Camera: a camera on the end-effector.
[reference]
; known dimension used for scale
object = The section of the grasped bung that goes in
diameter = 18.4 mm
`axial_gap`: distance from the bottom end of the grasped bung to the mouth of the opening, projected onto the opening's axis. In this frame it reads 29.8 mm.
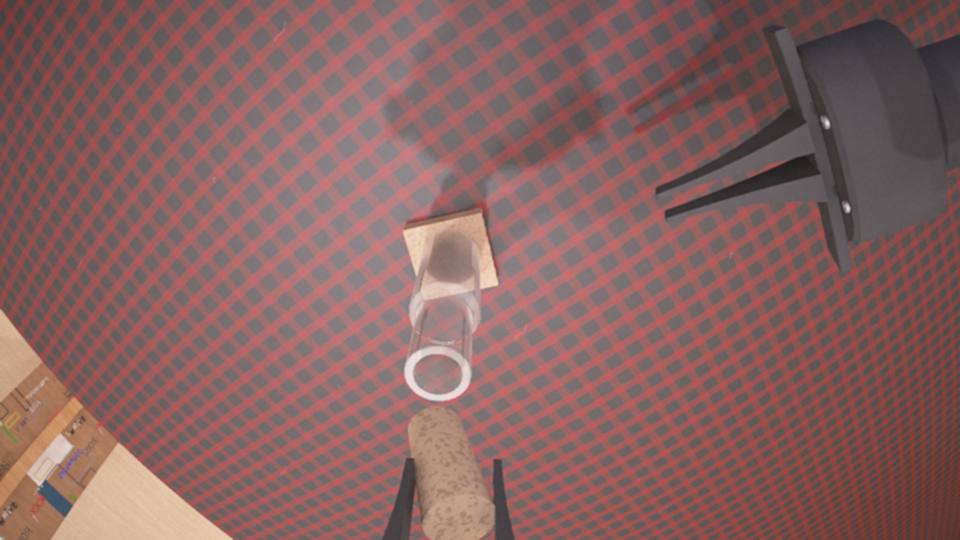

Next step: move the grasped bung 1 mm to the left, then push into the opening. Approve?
Not yet. Tilt the grasped bung's rear end 12 deg to the left and 6 deg further from the camera, pivoting on its tip. Then make that move, and push it straight in.
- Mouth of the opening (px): [437, 374]
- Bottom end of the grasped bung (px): [434, 428]
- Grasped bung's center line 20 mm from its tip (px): [445, 468]
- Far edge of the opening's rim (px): [435, 394]
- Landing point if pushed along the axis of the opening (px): [440, 374]
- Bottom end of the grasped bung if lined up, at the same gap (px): [431, 428]
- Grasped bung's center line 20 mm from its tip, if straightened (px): [430, 473]
